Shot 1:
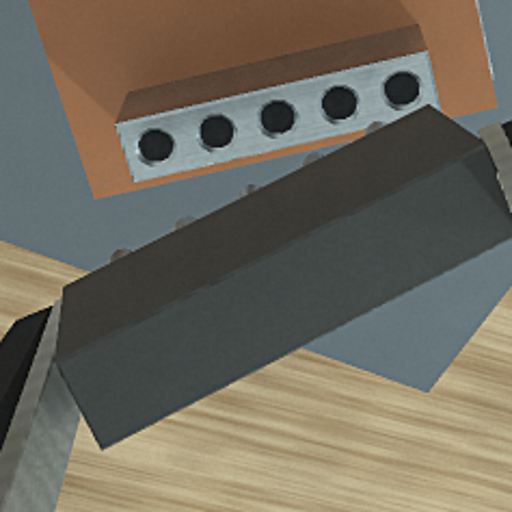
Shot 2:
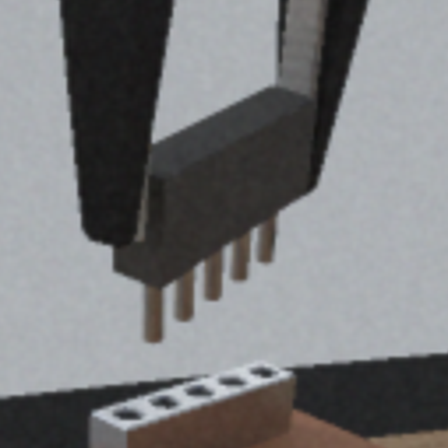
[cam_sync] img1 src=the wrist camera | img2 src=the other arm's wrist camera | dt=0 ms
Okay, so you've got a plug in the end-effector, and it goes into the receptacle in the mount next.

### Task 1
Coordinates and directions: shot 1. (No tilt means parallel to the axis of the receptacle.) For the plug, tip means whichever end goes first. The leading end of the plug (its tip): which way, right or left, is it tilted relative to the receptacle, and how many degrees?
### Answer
Left, 8.7°
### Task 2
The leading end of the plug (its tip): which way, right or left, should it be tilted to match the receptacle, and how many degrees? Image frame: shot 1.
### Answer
Right, 8.7°
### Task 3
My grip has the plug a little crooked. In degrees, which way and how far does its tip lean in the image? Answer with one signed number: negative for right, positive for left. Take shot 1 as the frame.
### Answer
8.7°
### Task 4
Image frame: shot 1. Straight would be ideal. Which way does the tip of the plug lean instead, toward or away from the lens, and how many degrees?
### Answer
Away from the lens, 11.4°
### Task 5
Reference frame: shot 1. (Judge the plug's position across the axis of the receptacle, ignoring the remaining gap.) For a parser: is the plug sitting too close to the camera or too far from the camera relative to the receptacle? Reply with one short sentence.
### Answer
It is too far from the camera.
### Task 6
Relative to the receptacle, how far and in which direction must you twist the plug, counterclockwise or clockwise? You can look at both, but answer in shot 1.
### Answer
Twist it 9.9° clockwise.
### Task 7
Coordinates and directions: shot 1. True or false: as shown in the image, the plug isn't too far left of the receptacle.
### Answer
False
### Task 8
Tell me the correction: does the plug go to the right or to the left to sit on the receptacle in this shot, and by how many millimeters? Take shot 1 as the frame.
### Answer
To the right, 2.4 millimeters
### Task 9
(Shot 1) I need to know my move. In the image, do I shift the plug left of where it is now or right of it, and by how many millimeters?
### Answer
Right of it, 2.4 mm
